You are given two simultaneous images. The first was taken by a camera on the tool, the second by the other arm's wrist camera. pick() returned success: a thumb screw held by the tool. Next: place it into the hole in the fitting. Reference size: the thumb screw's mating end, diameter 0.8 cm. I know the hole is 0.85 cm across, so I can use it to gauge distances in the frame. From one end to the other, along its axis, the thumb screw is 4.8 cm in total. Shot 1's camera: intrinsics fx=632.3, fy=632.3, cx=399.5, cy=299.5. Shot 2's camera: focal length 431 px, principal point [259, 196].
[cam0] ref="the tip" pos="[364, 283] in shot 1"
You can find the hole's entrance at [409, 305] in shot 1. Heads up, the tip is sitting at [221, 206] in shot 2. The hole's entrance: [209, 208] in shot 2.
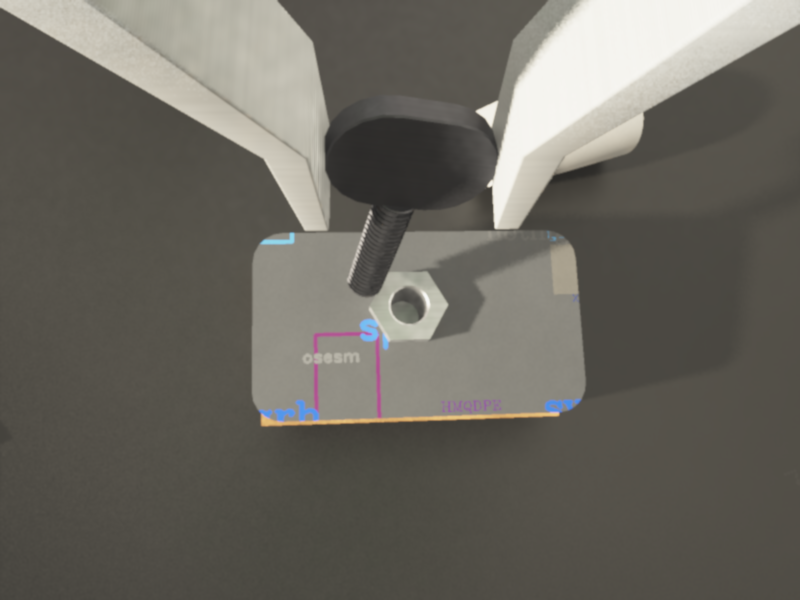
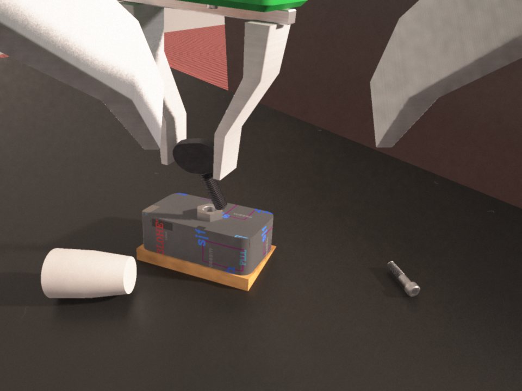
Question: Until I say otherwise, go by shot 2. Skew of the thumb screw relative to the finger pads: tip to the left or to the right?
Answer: Right
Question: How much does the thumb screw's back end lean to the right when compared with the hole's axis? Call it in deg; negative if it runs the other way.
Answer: -21
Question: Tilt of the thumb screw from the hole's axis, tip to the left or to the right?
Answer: Right
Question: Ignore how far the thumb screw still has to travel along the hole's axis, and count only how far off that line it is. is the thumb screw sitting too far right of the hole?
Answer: yes
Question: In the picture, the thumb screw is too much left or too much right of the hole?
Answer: Too much right
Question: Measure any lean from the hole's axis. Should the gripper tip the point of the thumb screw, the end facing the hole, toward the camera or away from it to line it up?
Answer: Toward the camera
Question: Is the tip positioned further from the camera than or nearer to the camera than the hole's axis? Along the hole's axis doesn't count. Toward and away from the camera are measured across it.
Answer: Nearer
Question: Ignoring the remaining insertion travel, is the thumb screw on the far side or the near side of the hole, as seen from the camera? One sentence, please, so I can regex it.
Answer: It is on the near side.
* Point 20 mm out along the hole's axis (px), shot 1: [418, 288]
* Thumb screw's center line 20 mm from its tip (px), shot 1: [386, 224]
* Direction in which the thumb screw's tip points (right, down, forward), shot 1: [-0.26, 0.54, 0.80]
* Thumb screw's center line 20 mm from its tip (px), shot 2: [209, 180]
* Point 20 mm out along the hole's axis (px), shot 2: [210, 178]
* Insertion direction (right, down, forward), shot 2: [-0.05, 0.93, 0.37]
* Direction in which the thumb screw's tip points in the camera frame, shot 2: [0.29, 0.75, 0.60]
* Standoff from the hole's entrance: 5.5 mm
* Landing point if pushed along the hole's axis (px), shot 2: [221, 214]
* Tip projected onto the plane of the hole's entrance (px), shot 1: [364, 288]
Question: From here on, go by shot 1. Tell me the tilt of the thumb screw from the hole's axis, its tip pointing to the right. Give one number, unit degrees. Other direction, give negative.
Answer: -11
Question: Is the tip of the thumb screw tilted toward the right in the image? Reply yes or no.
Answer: no
